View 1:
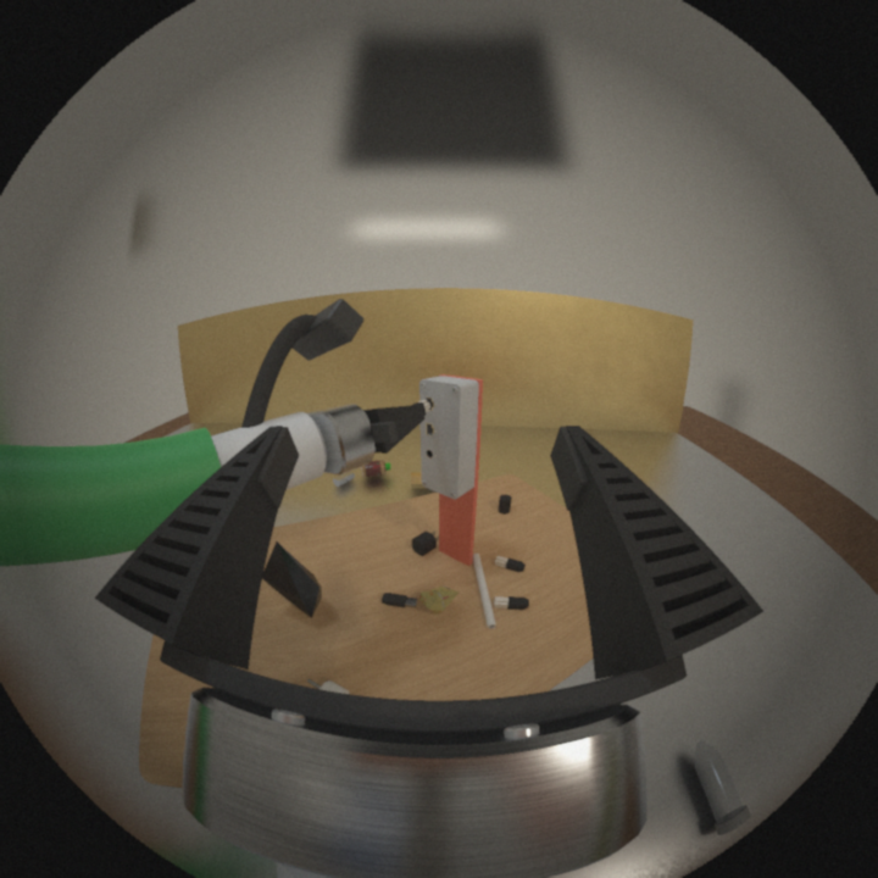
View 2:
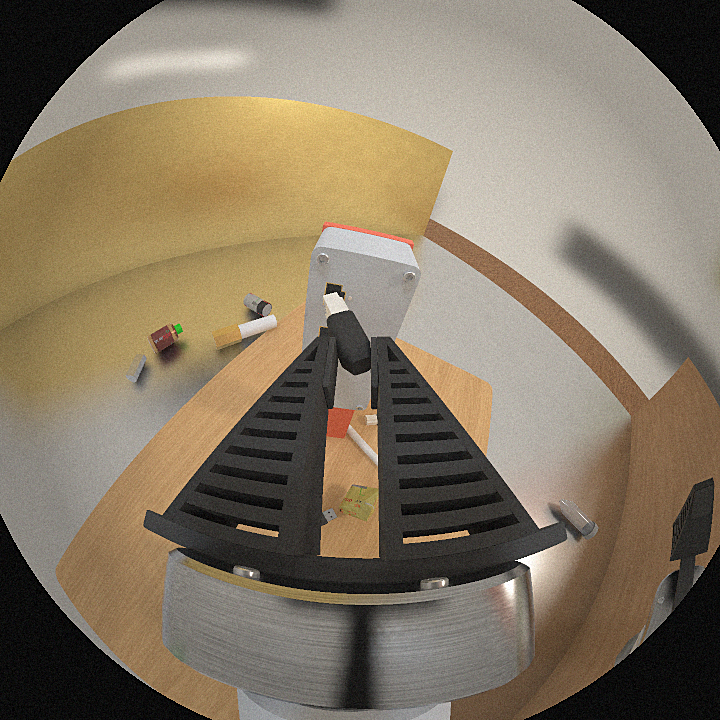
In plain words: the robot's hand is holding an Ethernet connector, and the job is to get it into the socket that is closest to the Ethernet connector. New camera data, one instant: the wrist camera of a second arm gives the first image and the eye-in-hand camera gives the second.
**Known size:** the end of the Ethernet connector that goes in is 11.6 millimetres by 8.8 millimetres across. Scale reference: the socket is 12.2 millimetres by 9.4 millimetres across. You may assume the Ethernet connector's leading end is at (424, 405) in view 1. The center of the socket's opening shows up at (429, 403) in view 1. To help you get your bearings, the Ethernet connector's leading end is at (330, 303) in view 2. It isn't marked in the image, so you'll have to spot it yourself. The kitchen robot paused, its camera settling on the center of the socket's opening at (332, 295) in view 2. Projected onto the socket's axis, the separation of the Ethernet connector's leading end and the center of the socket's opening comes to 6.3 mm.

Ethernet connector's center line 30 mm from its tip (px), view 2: (352, 348)
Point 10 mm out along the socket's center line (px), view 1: (422, 405)
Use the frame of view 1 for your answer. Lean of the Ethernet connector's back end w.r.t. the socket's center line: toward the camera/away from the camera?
Toward
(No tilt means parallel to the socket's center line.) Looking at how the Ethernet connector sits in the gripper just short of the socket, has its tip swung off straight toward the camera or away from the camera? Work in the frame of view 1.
Its tip has swung 22° away from the camera.
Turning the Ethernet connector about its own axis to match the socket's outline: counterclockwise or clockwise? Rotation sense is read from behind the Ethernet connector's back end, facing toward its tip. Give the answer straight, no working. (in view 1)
Clockwise
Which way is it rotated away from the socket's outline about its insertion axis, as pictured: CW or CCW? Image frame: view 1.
CCW
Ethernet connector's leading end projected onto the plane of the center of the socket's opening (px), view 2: (332, 296)
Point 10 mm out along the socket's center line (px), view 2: (330, 306)
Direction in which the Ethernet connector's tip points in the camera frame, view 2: [-0.38, -0.70, 0.61]
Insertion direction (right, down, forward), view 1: [0.64, -0.27, 0.72]
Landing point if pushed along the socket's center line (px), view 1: (429, 404)
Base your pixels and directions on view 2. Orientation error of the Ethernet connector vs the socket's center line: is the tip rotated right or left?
Left
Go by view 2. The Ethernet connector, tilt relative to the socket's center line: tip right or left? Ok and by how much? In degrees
Left, 23°
